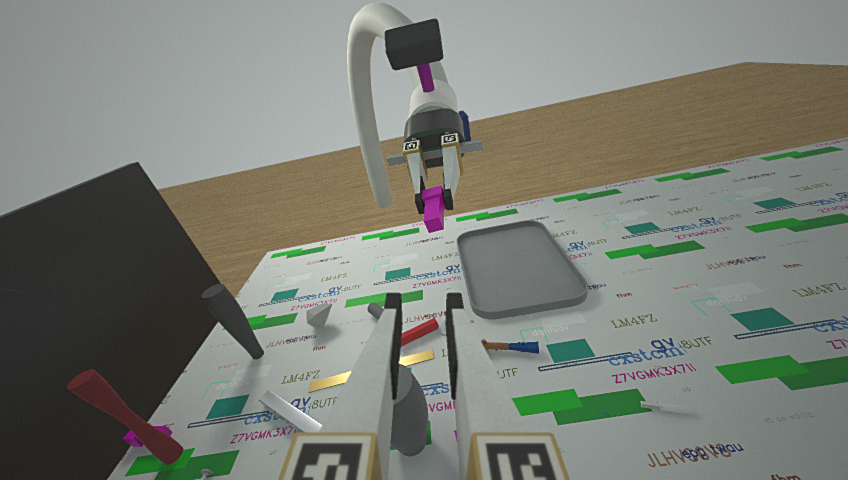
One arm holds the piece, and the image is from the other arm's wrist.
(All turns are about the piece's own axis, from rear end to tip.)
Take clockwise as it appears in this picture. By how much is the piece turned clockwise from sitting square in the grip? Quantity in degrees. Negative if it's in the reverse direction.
-7.9

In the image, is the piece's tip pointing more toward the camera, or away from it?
Toward
